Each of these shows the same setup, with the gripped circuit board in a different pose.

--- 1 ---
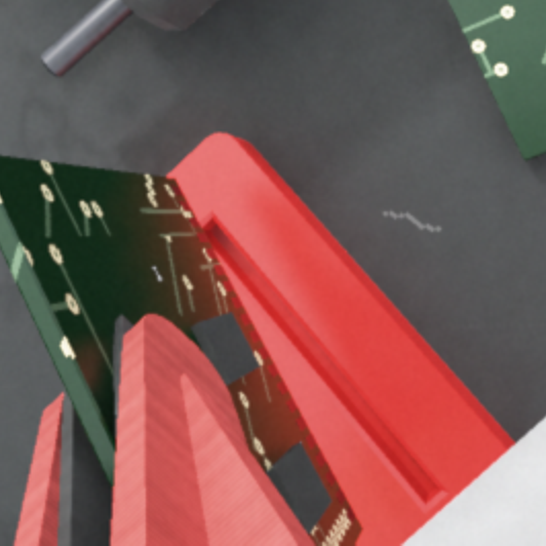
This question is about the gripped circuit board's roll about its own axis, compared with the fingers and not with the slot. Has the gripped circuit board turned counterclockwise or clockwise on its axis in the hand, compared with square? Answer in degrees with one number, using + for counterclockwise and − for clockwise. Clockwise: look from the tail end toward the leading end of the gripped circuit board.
-12

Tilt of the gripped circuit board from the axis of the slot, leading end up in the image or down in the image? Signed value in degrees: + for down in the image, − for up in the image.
0

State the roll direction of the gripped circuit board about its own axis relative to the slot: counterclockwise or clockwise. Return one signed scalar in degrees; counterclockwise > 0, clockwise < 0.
-12

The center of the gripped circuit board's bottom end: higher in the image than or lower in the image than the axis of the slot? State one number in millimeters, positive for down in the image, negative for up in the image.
-2.8

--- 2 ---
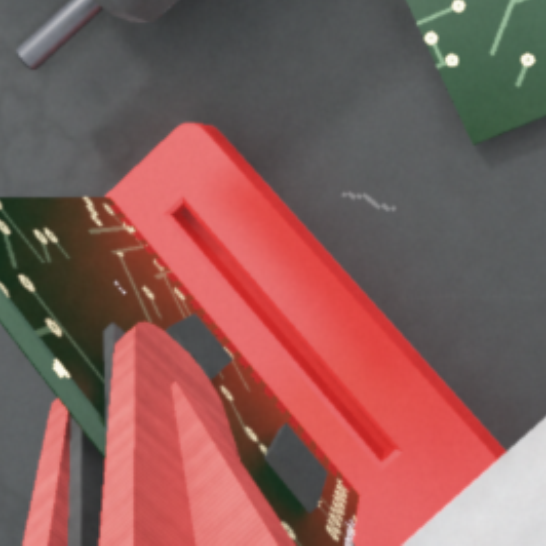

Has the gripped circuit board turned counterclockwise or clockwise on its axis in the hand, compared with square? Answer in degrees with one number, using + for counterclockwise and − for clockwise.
0

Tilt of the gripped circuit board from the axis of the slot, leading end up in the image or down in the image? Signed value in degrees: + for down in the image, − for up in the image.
+3

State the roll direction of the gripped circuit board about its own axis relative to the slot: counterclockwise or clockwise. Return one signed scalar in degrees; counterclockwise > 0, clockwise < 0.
0

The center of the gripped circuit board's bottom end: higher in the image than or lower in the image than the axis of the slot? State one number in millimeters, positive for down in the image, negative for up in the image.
-2.7

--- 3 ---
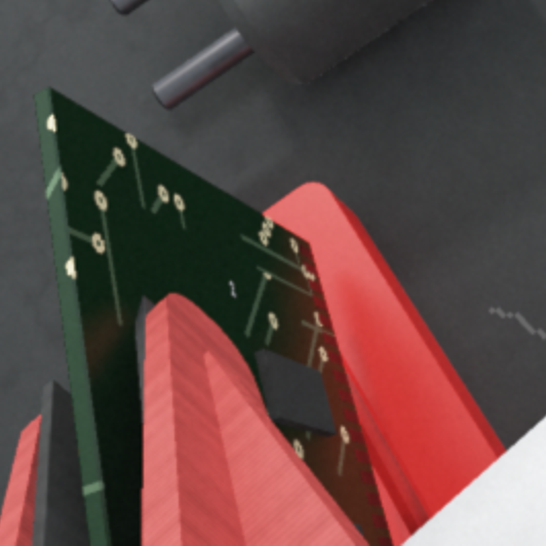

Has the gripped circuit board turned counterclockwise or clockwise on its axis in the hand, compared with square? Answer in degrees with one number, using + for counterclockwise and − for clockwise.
-22

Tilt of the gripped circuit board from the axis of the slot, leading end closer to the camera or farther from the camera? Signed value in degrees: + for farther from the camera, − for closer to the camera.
-2

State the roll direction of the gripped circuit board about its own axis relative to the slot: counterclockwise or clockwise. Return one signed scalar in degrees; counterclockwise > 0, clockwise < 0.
-15

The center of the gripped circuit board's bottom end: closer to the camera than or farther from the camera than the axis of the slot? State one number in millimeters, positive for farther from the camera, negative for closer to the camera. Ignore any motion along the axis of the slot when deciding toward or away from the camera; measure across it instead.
-0.4

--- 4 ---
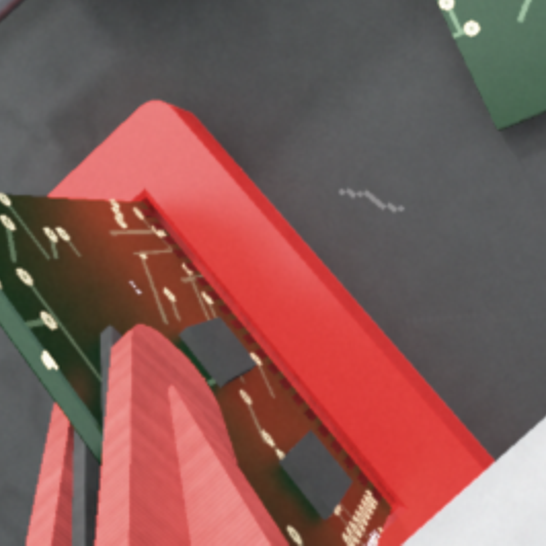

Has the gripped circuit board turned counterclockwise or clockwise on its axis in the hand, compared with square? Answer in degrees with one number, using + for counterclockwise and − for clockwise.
0

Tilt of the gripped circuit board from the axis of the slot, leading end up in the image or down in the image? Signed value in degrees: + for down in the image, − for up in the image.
0

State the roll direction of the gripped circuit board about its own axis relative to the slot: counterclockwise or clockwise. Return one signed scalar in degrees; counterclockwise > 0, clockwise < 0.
0

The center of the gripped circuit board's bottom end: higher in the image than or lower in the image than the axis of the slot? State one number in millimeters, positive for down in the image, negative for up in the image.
0.0

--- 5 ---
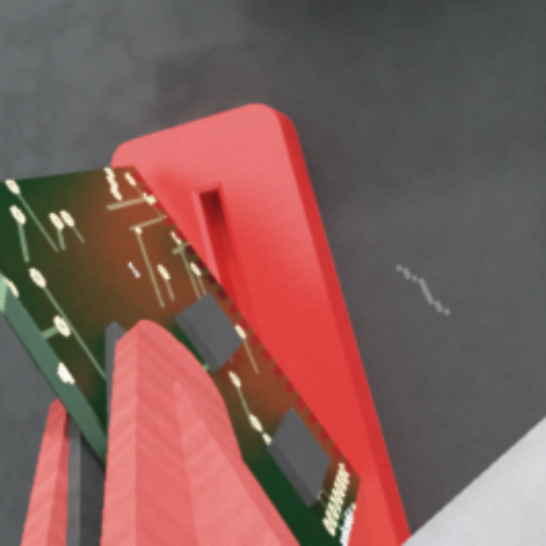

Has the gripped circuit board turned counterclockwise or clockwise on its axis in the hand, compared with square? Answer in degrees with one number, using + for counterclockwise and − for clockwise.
-5

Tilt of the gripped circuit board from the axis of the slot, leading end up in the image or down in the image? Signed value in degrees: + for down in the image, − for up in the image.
-5

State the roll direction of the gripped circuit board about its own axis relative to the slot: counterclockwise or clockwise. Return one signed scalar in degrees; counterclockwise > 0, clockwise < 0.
+22

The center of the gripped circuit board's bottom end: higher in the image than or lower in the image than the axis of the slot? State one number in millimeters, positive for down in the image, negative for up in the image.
-6.4
